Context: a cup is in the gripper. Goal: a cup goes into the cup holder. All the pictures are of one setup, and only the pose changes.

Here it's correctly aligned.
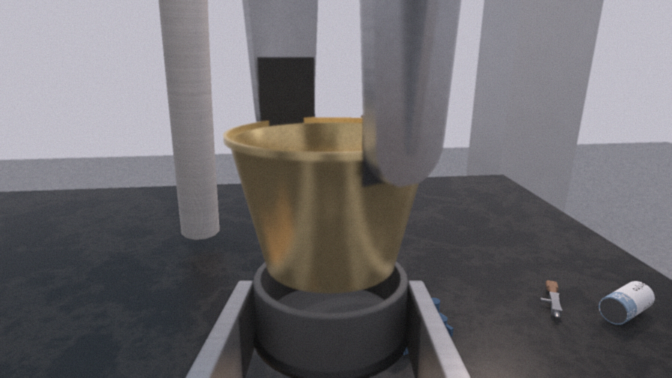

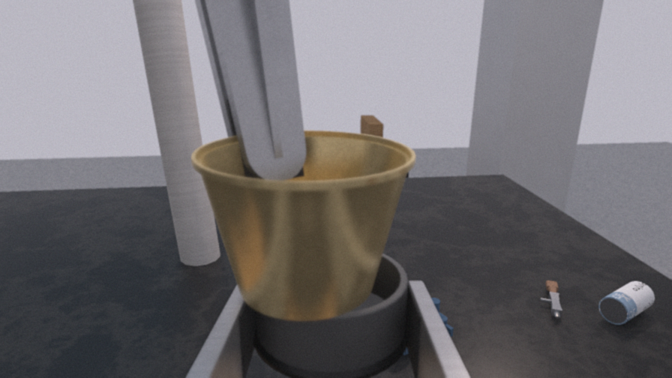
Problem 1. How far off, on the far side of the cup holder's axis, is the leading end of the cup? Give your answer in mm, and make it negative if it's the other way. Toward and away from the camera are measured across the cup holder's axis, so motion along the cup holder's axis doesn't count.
-6
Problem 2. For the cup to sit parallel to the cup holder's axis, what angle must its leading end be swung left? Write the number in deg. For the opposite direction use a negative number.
-1
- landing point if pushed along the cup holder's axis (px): [306, 283]
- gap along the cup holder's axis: 1 mm

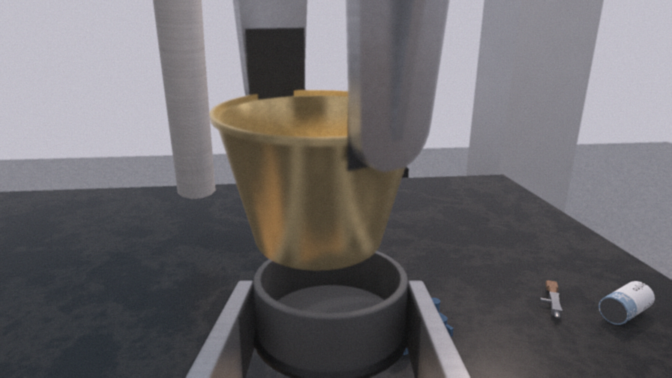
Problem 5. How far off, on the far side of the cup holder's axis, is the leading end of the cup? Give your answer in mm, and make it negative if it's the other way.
5
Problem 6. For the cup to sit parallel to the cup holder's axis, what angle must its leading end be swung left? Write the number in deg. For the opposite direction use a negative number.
-1
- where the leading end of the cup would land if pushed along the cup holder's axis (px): [319, 267]
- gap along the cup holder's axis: 13 mm

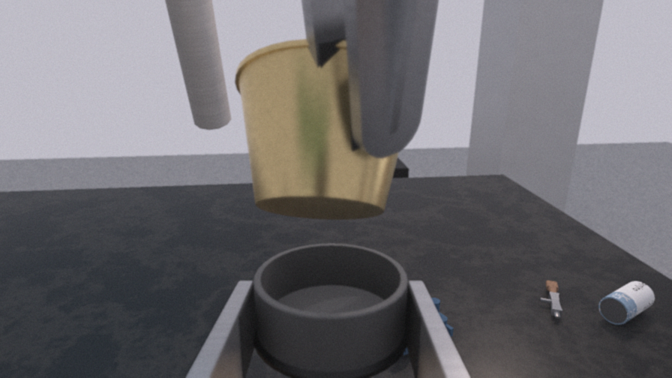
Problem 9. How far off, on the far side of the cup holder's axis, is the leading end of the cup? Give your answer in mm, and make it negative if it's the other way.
5
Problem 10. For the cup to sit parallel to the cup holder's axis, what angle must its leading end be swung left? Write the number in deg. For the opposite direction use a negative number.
-3
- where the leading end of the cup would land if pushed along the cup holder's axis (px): [320, 268]
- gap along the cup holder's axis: 23 mm

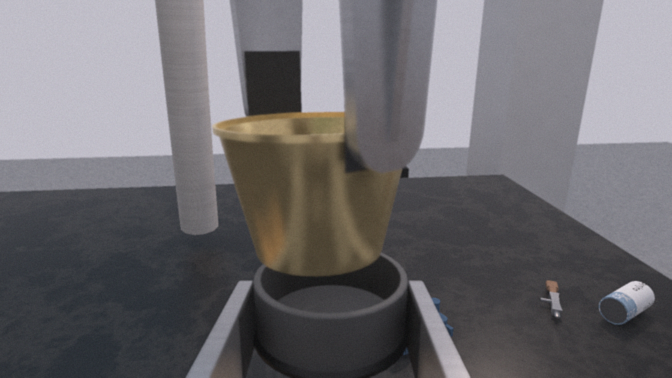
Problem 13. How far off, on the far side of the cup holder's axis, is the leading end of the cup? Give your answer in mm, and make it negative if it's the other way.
5
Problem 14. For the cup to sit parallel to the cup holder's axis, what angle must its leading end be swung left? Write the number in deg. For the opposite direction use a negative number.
1
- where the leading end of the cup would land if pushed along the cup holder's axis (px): [319, 267]
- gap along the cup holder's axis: 8 mm

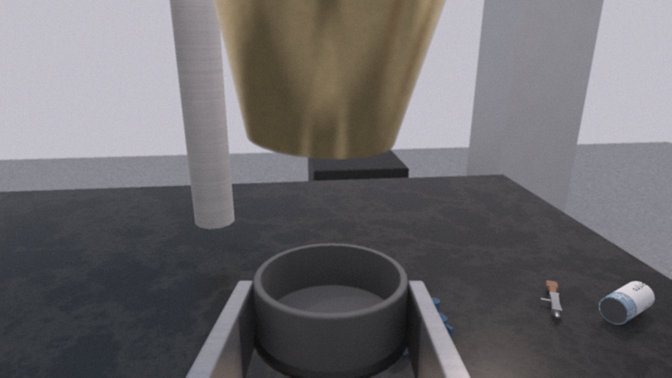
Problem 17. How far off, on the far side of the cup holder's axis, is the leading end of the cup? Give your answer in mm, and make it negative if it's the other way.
-8
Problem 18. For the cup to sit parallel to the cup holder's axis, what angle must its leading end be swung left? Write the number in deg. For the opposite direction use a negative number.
-4
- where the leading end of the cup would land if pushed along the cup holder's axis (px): [322, 285]
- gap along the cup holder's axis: 51 mm

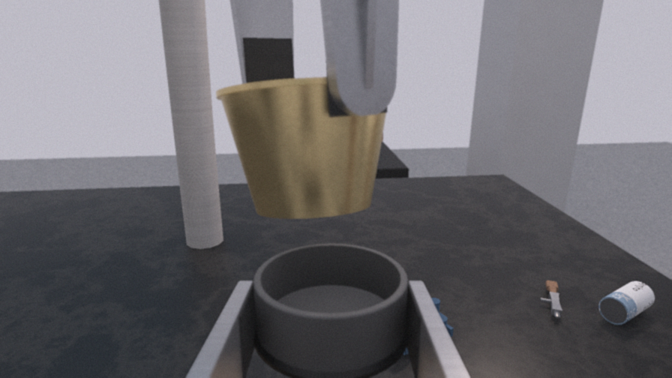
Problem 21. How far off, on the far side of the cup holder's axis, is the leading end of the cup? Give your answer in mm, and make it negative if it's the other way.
23
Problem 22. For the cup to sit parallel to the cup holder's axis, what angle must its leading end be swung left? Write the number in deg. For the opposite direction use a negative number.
3
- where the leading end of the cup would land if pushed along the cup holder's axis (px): [314, 246]
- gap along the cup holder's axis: 17 mm
